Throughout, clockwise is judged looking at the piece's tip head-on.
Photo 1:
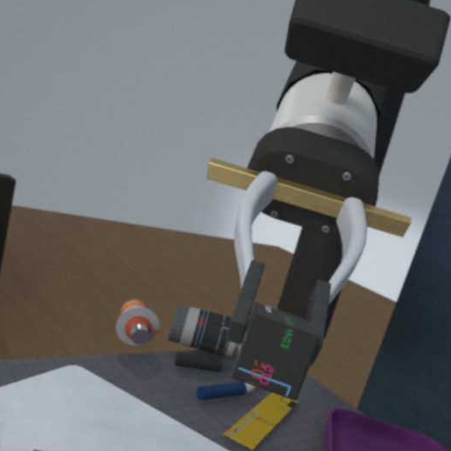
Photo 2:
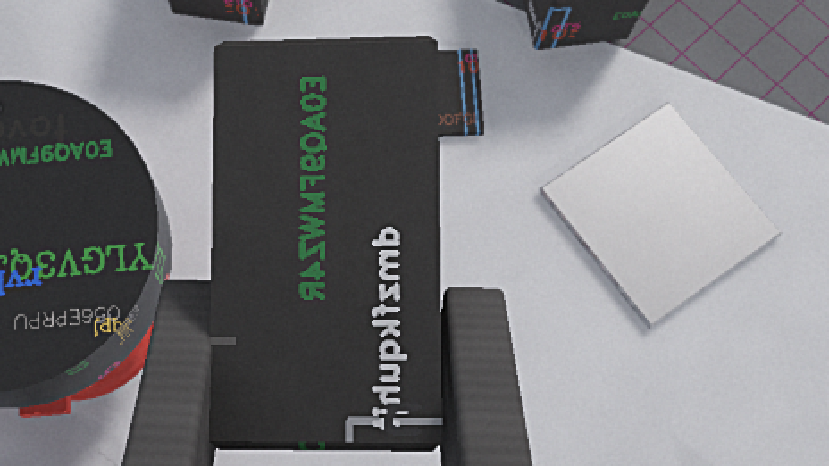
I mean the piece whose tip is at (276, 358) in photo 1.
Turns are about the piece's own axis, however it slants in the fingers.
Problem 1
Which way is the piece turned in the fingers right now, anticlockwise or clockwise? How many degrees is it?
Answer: 4 degrees clockwise

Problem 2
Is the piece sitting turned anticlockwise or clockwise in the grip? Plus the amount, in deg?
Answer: 4 degrees clockwise

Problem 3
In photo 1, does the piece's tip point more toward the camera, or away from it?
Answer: toward
